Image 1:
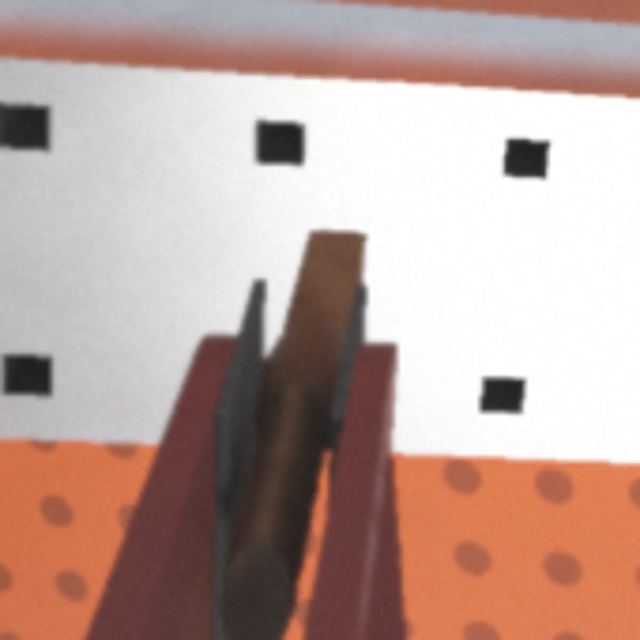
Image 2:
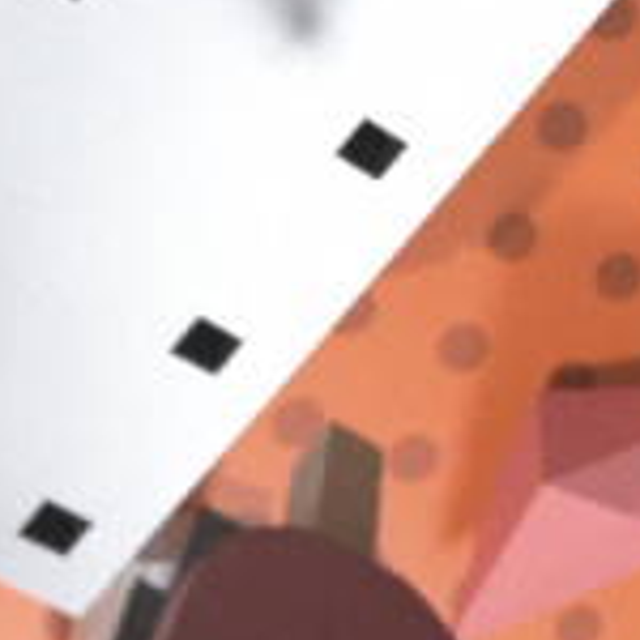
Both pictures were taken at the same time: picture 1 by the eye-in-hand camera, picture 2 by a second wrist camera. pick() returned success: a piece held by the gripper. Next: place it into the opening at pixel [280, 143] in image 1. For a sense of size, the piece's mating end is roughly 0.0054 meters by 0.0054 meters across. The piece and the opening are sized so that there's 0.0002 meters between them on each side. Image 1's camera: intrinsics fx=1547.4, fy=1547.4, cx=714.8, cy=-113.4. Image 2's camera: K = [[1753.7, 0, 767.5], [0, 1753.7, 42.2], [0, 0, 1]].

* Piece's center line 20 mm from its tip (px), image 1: (309, 376)
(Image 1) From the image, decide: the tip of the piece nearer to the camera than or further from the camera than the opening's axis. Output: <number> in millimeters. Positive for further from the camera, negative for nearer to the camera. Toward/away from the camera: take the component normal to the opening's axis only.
-7.7
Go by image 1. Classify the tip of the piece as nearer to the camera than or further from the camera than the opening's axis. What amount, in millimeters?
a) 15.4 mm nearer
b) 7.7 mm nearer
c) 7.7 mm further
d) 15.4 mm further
b
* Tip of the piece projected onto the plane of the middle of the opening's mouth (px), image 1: (373, 102)
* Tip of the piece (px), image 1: (340, 244)
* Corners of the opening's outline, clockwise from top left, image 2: (364, 112), (414, 143), (379, 186), (328, 155)
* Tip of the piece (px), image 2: (339, 442)
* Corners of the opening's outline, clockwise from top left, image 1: (255, 118), (307, 122), (305, 167), (253, 164)
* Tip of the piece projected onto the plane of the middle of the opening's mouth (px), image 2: (361, 252)
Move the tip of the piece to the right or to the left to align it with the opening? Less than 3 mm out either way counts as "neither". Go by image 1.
Left
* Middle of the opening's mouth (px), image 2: (371, 149)
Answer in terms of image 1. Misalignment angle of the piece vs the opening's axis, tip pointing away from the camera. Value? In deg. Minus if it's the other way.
0
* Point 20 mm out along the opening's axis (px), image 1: (248, 238)
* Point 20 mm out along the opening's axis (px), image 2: (358, 263)
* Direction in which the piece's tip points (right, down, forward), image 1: [-0.10, -0.32, 0.94]
